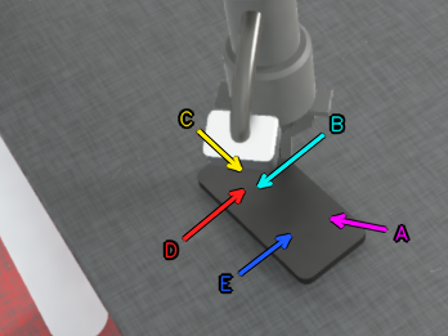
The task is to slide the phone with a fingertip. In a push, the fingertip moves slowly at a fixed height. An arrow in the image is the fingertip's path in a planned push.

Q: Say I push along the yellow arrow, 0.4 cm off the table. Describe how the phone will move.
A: It slides along with almost no turn.
